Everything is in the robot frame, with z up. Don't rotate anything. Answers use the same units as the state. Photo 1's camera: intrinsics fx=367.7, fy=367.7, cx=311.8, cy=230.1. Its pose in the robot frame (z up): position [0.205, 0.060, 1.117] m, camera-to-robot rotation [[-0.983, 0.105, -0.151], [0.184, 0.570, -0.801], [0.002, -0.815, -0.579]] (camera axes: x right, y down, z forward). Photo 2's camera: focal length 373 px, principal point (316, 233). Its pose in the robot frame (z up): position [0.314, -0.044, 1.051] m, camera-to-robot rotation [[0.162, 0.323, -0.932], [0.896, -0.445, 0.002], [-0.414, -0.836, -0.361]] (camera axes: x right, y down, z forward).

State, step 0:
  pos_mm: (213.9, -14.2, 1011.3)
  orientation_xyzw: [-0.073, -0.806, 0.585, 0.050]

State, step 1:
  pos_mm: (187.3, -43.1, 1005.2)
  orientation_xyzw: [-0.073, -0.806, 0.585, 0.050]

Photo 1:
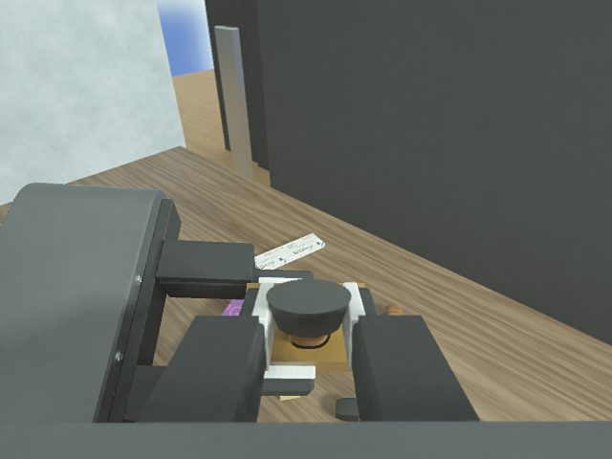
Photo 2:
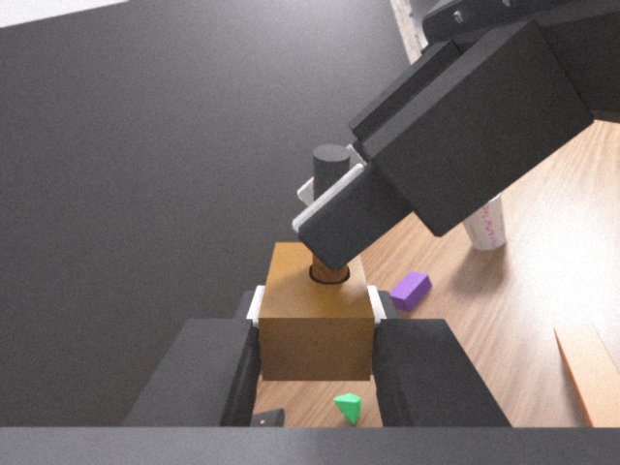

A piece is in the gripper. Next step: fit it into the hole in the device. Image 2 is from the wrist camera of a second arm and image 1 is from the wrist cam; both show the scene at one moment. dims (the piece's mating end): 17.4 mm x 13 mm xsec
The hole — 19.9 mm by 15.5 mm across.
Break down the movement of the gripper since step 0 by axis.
(-26.6, -28.9, -6.1)
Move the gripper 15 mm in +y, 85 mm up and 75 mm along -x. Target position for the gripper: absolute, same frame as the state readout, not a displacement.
(112.3, -28.1, 1090.2)
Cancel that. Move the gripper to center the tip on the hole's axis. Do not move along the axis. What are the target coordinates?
(187.3, -43.1, 1005.2)
